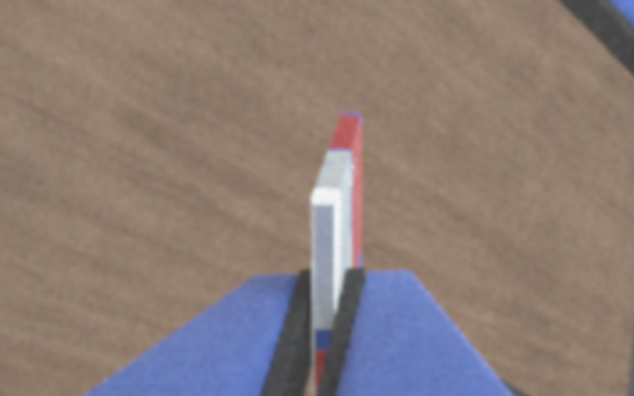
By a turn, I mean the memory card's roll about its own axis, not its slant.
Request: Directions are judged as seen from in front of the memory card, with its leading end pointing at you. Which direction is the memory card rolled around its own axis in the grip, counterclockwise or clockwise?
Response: counterclockwise
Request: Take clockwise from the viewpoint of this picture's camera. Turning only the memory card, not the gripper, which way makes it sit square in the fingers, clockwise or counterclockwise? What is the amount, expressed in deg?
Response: counterclockwise, 3°
